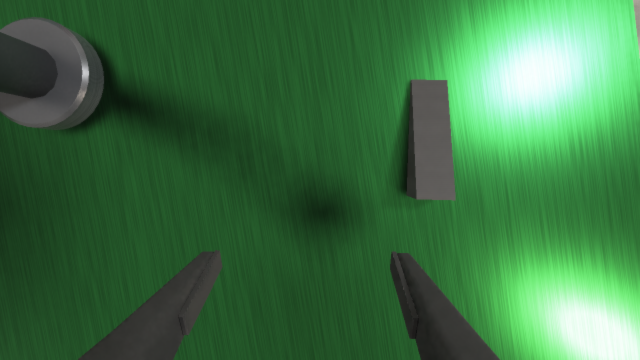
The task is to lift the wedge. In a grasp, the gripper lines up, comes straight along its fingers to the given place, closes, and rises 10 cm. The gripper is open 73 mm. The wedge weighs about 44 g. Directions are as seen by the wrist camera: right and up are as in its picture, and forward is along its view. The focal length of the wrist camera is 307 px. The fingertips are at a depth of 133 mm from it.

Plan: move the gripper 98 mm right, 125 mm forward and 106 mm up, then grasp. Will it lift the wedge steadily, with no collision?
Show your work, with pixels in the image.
Open fingertips: (385, 94) and (472, 94)
Their height above the table: 4 mm
Way in: clear.
The fingers overlap it by 6 mm from their tips.
Width at the pads: 29 mm
Once gripped, the pads press on it head-on.
Weight: about 44 g
Center of mass: (429, 154)
The pads can hold that.
Answer: Yes.
